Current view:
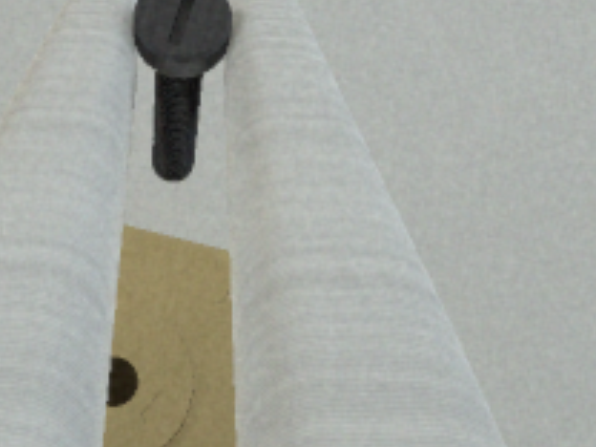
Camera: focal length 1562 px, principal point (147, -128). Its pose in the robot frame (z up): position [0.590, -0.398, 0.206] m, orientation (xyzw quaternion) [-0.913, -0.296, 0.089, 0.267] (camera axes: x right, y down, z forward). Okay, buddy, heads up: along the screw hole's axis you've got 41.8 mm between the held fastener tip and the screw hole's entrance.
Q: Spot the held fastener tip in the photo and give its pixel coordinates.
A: (173, 163)
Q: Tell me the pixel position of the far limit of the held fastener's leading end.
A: (172, 143)
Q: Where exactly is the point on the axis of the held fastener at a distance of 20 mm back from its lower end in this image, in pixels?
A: (178, 75)
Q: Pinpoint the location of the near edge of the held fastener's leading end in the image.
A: (173, 183)
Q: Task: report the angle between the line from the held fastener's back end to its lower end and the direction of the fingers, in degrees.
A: 50
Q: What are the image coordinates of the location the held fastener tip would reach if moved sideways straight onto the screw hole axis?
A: (103, 257)
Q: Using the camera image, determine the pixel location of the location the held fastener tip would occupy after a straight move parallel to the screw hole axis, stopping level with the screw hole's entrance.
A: (169, 301)
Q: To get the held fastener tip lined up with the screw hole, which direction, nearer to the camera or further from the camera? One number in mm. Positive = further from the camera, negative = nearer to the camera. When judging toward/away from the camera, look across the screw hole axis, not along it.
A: -9
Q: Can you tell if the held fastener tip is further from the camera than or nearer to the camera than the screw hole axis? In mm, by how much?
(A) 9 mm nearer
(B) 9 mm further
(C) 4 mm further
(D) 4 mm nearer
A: B
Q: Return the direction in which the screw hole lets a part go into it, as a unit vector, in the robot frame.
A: [0.00, 0.00, -1.00]
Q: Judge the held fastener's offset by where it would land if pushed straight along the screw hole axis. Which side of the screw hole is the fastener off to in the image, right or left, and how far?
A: Right, 7 mm
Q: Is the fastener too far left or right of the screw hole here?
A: right
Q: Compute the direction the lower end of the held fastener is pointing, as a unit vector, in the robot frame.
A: [-0.03, 0.01, -1.00]
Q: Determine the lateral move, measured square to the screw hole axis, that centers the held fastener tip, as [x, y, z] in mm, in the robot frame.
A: [0.2, -11.1, 0.0]
